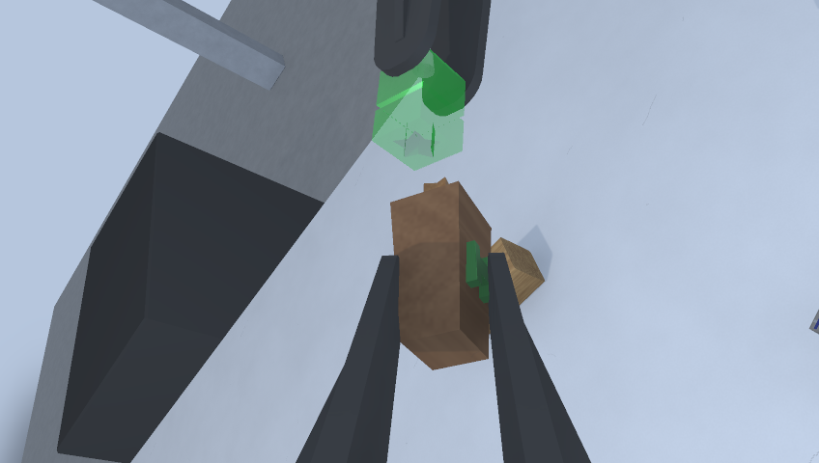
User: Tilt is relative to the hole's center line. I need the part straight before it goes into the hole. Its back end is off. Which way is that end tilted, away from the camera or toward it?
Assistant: Toward the camera.
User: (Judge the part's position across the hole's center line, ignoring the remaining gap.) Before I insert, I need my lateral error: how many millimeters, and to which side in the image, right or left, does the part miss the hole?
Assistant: 6.7 mm, right
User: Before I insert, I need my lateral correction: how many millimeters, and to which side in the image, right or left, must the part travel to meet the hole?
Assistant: 6.7 mm, left
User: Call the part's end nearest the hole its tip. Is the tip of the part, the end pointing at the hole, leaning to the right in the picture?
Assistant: No
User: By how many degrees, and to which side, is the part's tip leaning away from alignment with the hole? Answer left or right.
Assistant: 4 degrees, left
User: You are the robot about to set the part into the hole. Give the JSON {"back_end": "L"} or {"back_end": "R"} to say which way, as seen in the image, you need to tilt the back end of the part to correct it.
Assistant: {"back_end": "L"}
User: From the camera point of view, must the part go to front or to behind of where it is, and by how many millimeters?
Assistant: To front, 5.6 mm
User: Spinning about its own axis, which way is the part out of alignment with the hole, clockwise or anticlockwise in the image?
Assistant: It's out clockwise.
